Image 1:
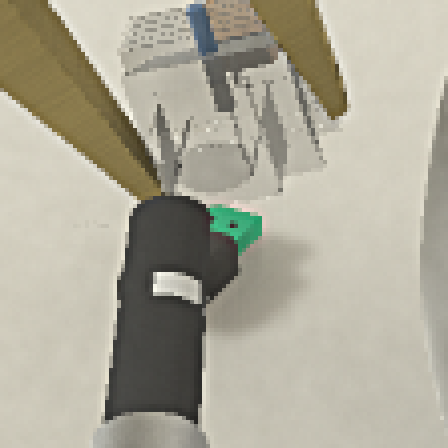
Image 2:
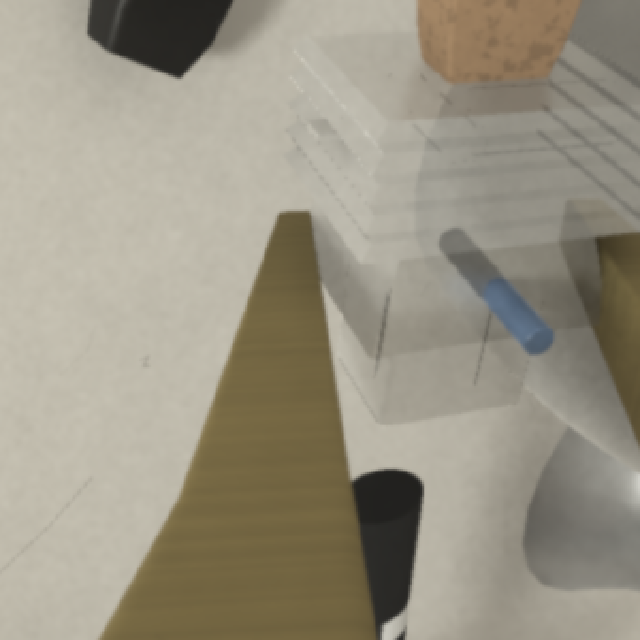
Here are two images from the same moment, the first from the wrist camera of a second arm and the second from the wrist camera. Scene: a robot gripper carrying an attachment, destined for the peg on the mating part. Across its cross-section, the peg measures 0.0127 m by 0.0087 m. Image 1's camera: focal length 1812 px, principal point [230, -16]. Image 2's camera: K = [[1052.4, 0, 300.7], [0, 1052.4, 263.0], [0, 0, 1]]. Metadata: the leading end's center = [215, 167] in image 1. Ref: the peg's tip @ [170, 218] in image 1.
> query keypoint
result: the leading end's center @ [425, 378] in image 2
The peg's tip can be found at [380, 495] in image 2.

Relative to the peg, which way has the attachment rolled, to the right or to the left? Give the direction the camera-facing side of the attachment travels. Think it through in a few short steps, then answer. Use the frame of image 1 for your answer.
Across its leading end, its midline runs from [159, 178] to [271, 156]
Matched to the peg, that would run from [157, 167] to [273, 167]
So it's rolled about 12° to the left
=> Left
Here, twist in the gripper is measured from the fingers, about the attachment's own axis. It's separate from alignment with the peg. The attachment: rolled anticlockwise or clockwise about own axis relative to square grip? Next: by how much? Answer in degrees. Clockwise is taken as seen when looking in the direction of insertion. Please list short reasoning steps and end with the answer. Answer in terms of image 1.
Across its leading end, its midline runs from [159, 178] to [271, 156]
Square in the fingers, that would run from [165, 190] to [265, 143]
So it's rolled about 16° anticlockwise
=> Anticlockwise, 16°
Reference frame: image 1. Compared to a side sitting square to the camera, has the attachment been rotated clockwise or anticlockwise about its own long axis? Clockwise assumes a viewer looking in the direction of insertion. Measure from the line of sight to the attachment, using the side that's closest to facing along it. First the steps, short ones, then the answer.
Across its leading end, its midline runs from [159, 178] to [271, 156]
Square to the camera, that would run from [157, 156] to [272, 178]
So it's rolled about 26° clockwise
=> Clockwise
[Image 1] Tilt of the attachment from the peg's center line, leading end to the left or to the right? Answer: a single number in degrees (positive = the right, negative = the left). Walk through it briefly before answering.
Leading end at [215, 167]
50 mm back along its center line: [241, 34]
If it were straight, that would be at [222, 33]
The difference has a component of 19.3 px to the right
At about 5.28 px/mm, that's 19.3 / 5.28 = 3.7 mm
Its rear end leans asin(3.7 / 50) = 4° that way, so its leading end points to the left
=> -4
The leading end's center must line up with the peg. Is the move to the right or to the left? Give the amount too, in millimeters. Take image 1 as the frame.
Left, 6.5 mm
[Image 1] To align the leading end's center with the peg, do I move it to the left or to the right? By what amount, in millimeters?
Left, 6.5 mm
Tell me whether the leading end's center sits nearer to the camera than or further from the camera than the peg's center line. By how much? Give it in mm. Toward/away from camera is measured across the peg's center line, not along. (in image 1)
Further, 0.3 mm
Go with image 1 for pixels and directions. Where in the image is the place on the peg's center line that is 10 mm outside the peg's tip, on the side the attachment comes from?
[173, 185]
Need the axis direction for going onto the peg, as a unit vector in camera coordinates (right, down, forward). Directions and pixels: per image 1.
[-0.02, 0.42, -0.91]
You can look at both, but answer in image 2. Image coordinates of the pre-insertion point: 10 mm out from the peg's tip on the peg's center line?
[385, 441]
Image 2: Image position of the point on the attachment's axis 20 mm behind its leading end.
[450, 244]
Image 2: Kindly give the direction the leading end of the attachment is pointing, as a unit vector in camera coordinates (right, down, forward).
[-0.08, 0.84, 0.53]
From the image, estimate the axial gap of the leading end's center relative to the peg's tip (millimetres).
16.9 mm
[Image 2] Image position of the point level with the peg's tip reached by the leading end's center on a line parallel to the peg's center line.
[414, 473]
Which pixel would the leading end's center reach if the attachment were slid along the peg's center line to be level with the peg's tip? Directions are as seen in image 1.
[212, 222]
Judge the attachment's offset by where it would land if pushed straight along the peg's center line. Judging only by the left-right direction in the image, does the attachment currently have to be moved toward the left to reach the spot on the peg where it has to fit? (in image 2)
Yes
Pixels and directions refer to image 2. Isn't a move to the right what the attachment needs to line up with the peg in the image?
No
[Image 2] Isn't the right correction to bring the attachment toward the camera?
Yes
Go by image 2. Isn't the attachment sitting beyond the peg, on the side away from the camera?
Yes
